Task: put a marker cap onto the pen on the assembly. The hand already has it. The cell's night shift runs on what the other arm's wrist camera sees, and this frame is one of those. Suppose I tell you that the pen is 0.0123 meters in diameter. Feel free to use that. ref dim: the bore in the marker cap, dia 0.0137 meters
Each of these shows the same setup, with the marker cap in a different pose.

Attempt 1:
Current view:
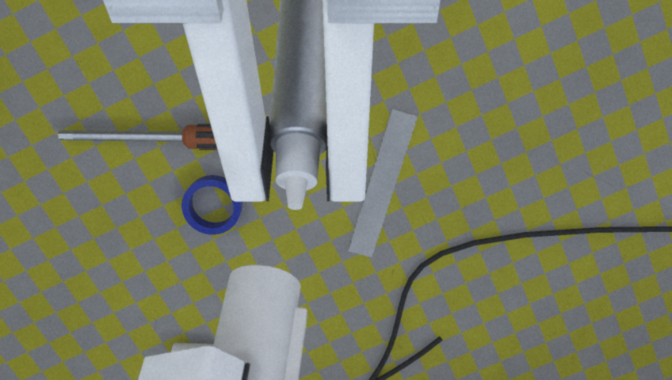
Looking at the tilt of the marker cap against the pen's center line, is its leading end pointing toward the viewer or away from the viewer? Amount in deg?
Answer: 6.5° away
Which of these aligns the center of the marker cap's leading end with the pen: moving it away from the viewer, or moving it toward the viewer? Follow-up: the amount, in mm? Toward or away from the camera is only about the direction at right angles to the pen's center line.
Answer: 8.2 mm away
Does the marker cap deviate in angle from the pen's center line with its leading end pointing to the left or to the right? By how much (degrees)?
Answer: 5.9° right
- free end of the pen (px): [295, 206]
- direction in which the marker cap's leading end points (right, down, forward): [0.09, -0.81, 0.58]
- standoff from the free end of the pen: 23.4 mm

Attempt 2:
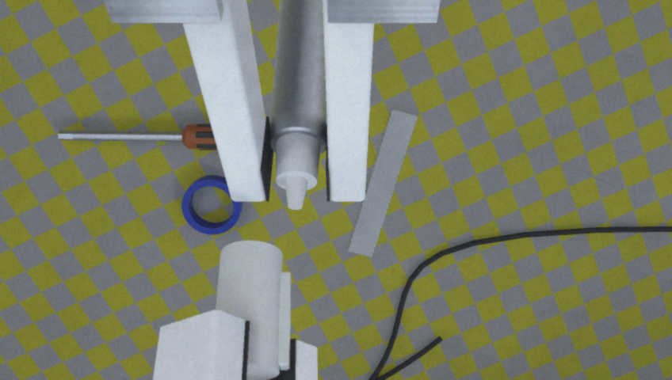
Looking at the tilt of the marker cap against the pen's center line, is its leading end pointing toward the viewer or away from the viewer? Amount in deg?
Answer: 4.3° away
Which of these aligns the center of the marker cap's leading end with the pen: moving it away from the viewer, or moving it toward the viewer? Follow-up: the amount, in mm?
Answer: 9.8 mm toward
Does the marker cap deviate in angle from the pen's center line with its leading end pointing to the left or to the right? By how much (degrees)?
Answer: 1.6° left
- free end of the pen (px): [295, 206]
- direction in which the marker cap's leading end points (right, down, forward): [-0.03, -0.85, 0.53]
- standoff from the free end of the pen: 9.8 mm

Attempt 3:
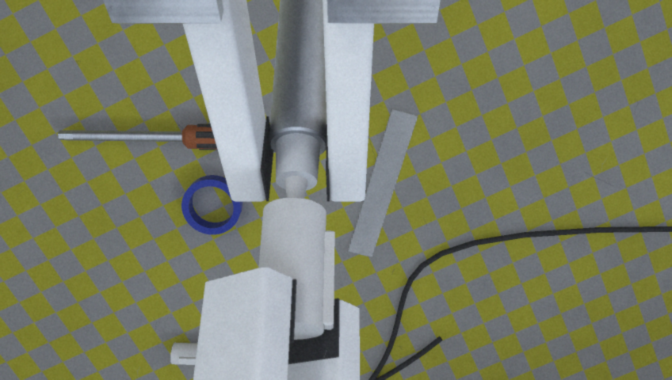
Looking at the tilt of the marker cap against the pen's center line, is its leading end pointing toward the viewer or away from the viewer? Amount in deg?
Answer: 0.0°
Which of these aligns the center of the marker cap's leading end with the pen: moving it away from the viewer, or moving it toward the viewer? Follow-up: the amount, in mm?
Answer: 0.0 mm
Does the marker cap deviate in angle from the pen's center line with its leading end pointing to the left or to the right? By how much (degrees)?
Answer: 0.0°
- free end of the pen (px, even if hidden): [295, 206]
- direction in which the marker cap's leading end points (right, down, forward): [0.00, -0.88, 0.47]
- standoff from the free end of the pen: 1.3 mm

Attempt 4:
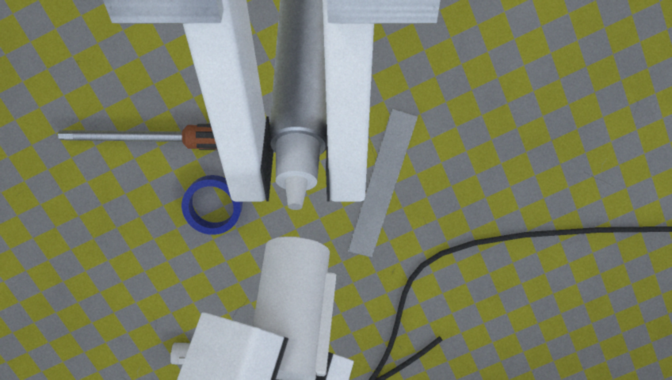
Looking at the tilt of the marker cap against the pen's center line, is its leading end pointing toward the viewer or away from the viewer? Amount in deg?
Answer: 3.0° toward
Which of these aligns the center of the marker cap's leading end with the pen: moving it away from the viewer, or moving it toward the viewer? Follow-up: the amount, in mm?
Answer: 1.4 mm toward
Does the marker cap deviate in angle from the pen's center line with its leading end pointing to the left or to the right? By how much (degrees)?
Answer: 4.9° right
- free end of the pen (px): [295, 206]
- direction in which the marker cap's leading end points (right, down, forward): [0.09, -0.90, 0.43]
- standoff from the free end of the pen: 10.9 mm

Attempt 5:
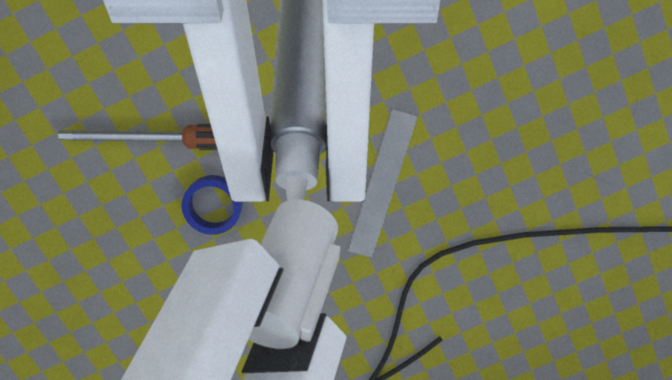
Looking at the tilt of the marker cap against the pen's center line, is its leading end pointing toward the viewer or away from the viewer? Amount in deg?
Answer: 13.3° away
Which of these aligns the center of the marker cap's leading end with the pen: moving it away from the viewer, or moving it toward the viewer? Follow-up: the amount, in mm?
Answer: 3.6 mm away
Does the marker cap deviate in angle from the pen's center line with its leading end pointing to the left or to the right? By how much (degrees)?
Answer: 16.3° right
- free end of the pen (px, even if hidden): [295, 206]
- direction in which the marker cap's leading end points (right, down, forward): [0.26, -0.71, 0.66]
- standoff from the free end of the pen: 5.7 mm

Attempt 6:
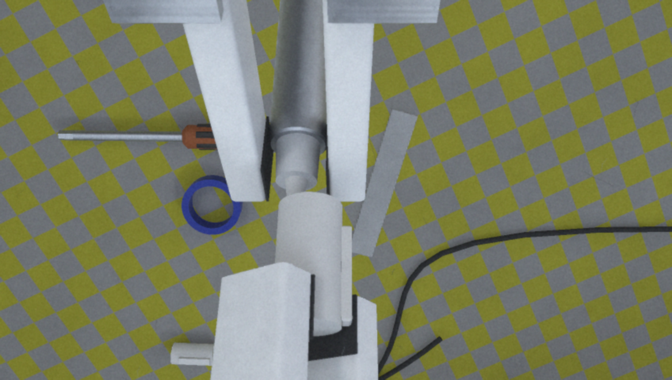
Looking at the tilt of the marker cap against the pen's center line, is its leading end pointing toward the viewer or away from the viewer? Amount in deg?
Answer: 0.0°
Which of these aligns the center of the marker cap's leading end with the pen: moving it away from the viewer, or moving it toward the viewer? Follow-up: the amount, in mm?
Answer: 3.2 mm away
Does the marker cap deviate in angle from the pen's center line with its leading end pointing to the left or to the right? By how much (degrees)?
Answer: 0.0°
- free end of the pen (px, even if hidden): [295, 206]
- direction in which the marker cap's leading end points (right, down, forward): [0.00, -0.88, 0.47]
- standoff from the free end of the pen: 1.2 mm

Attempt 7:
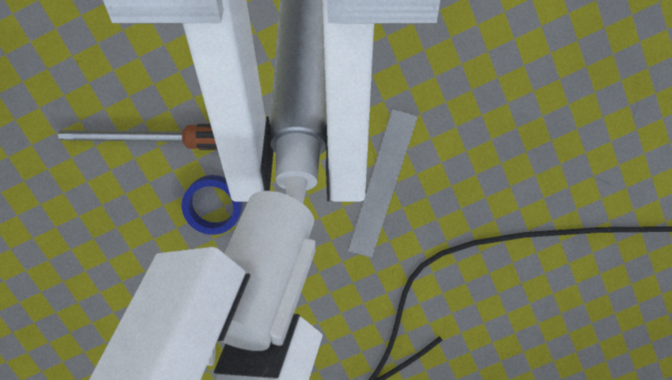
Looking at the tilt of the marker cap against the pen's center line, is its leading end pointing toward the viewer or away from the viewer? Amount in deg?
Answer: 5.4° away
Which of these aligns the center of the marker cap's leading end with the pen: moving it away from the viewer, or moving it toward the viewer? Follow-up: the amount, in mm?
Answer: 11.8 mm away
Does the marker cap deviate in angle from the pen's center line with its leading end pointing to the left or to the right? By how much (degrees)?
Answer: 16.0° right
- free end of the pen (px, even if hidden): [295, 206]
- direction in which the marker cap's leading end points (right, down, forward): [0.27, -0.79, 0.56]
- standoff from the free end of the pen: 7.3 mm

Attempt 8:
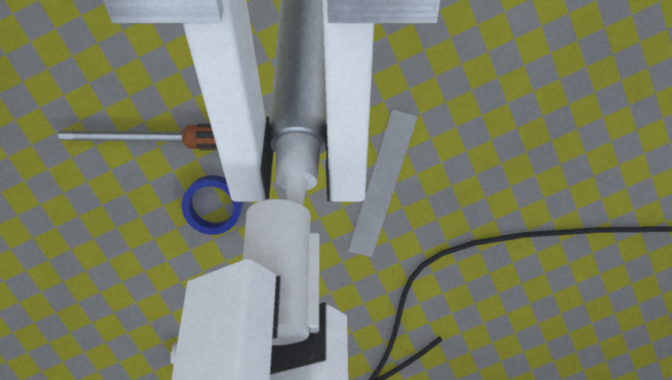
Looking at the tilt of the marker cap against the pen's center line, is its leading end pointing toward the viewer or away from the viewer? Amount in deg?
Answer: 3.2° away
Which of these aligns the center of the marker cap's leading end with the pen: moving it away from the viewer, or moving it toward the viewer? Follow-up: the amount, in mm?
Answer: 1.4 mm away
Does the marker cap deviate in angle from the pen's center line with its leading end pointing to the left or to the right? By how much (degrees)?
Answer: 1.0° left
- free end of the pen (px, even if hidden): [295, 206]
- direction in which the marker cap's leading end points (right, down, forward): [-0.02, -0.85, 0.52]
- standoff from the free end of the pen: 3.2 mm
